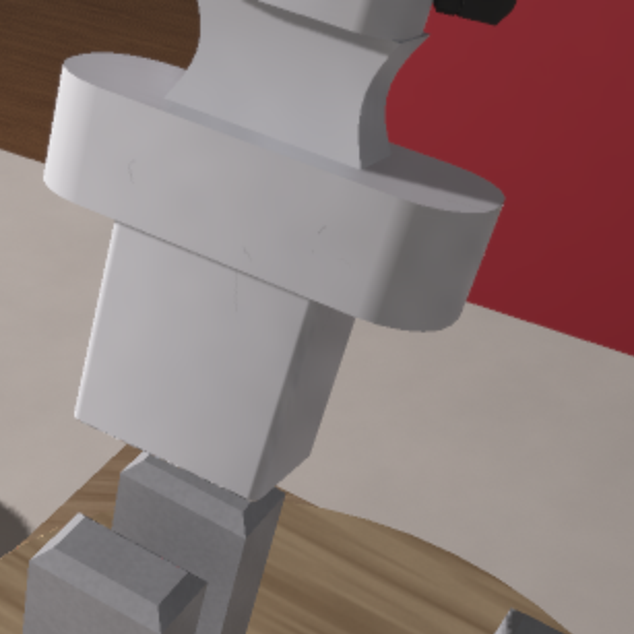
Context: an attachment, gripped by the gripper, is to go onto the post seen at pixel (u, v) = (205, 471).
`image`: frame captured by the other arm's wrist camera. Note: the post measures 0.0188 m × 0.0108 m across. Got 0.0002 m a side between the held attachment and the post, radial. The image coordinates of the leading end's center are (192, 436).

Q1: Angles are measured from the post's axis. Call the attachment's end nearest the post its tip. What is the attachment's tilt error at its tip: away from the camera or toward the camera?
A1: The tip is off by 13° toward the camera.

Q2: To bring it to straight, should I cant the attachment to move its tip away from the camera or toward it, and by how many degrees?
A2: Tip away from the camera, 13°

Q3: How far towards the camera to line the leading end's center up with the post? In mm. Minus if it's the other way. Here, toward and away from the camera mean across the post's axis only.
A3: -8.4

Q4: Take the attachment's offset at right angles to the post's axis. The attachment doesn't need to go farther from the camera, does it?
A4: Yes, it does.

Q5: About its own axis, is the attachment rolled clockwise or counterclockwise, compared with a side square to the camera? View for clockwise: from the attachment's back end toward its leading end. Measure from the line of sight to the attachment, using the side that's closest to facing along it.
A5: clockwise

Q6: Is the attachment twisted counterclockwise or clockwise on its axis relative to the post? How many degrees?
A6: counterclockwise, 1°
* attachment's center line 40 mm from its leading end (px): (287, 88)
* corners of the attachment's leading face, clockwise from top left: (69, 418), (137, 376), (312, 455), (255, 505)
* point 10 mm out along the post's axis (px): (219, 411)
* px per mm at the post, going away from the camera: 5.2
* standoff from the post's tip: 12.3 mm
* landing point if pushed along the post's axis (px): (177, 511)
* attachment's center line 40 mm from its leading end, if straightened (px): (258, 115)
